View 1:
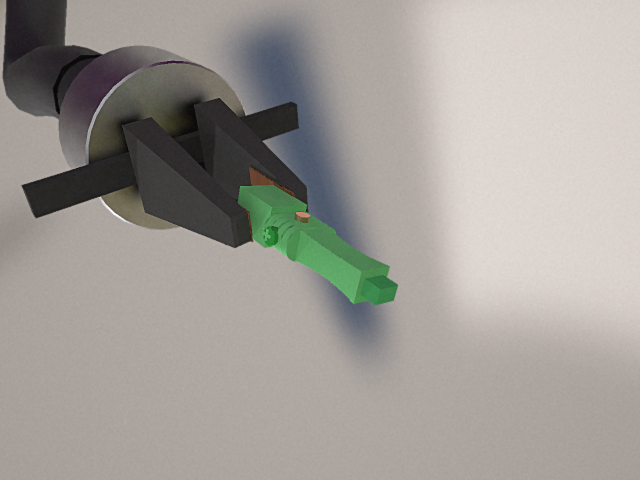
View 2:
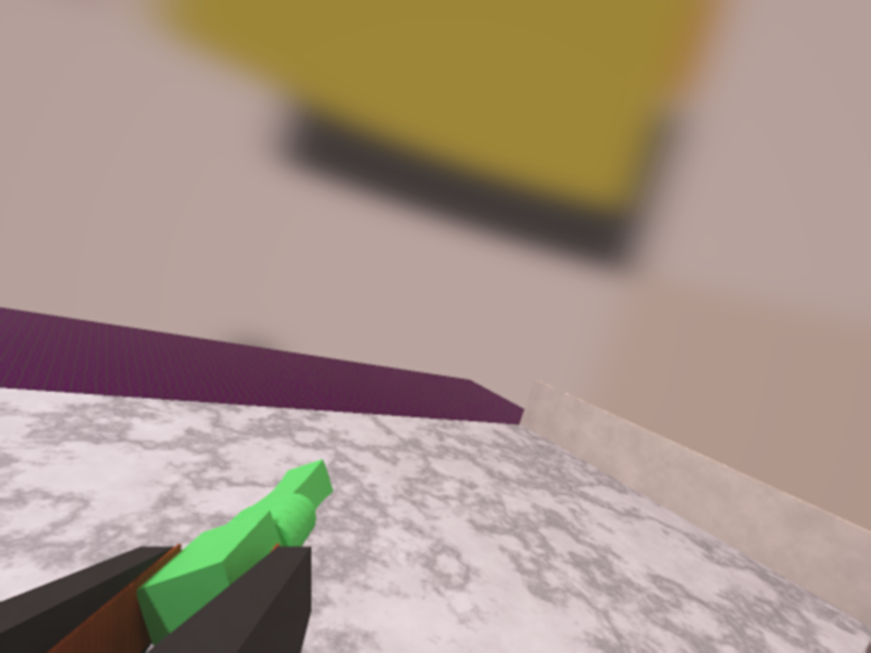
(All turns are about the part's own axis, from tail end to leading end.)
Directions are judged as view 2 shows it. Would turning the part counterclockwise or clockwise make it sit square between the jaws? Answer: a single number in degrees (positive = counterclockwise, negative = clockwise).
-18
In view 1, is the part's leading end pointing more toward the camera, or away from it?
toward
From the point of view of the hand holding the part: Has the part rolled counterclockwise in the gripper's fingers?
yes
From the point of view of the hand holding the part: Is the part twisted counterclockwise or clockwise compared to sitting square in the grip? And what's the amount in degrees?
counterclockwise, 18°
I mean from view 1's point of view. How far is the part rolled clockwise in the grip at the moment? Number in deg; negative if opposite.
18
